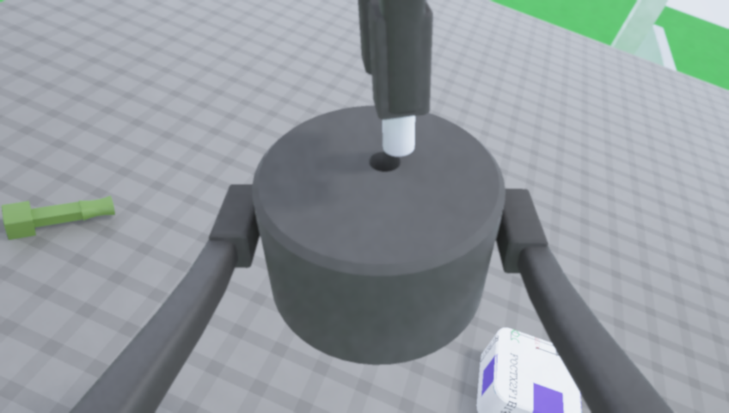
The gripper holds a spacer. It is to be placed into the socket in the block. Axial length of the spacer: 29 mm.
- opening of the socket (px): (384, 161)
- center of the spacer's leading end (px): (398, 146)
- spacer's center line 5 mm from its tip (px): (398, 127)
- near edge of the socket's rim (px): (384, 172)
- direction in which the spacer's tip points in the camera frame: [0.05, 0.73, 0.68]
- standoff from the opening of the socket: 3.7 mm
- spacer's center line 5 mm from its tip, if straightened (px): (399, 127)

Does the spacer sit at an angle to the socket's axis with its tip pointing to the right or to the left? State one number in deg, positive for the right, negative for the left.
2

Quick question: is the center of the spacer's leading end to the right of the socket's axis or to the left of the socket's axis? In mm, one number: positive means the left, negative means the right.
-2.9

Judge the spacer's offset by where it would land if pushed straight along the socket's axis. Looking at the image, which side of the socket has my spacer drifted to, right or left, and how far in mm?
Right, 2.9 mm
